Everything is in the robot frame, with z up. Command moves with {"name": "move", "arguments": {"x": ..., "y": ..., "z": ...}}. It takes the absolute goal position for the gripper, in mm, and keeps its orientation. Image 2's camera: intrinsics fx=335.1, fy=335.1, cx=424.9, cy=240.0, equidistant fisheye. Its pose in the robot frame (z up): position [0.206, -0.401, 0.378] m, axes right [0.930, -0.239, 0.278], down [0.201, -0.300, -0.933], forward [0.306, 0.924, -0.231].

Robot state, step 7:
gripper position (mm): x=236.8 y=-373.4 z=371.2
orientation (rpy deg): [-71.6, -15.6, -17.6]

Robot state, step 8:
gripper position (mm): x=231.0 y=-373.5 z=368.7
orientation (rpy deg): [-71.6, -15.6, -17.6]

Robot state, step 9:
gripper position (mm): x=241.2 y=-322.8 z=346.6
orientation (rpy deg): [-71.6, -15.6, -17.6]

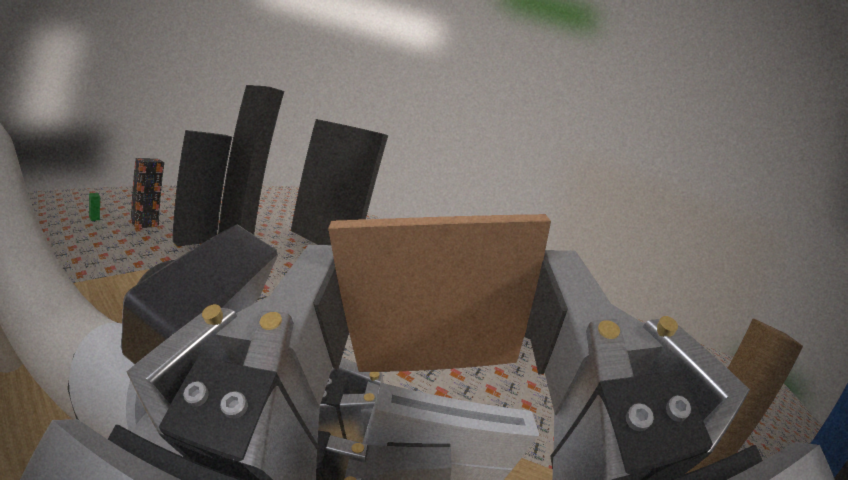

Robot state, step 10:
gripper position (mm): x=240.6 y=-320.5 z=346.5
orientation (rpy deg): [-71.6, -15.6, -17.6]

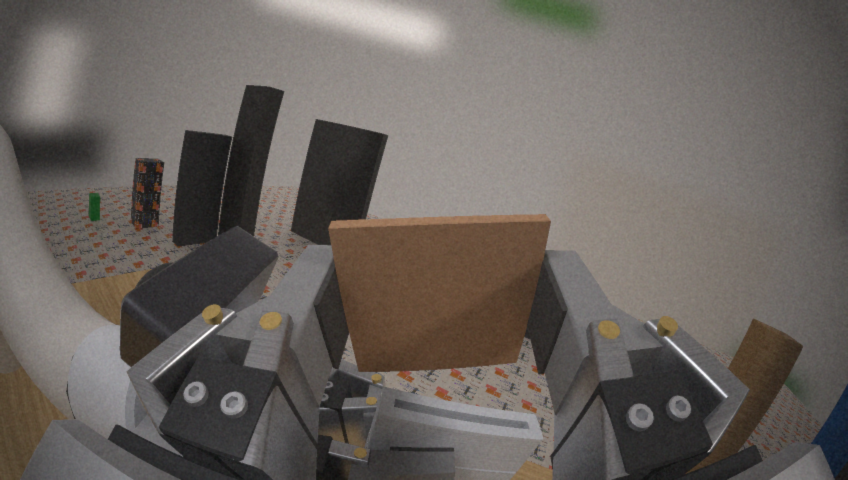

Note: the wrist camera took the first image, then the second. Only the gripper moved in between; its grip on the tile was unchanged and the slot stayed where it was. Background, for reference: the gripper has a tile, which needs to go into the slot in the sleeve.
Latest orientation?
[-71.6, -15.6, -17.6]
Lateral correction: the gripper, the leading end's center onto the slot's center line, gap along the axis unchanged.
{"name": "move", "arguments": {"x": 255.9, "y": -325.8, "z": 346.4}}
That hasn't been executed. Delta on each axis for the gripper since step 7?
x=3.8 y=52.9 z=-24.7
